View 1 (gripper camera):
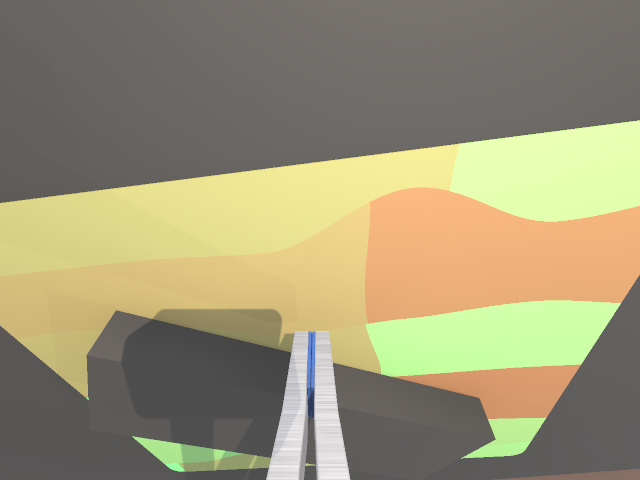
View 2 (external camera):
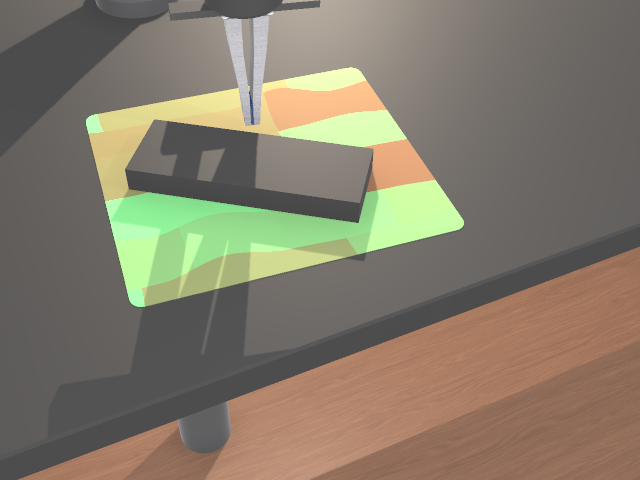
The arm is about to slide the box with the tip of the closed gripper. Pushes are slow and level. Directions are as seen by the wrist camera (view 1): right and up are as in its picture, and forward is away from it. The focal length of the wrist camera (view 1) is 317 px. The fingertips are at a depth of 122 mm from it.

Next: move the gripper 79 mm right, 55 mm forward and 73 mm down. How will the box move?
It slides, and turns clockwise by about 15° (seen from above).

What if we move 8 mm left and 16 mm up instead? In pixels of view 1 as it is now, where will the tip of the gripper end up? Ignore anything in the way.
[291, 305]

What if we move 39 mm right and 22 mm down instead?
[412, 404]
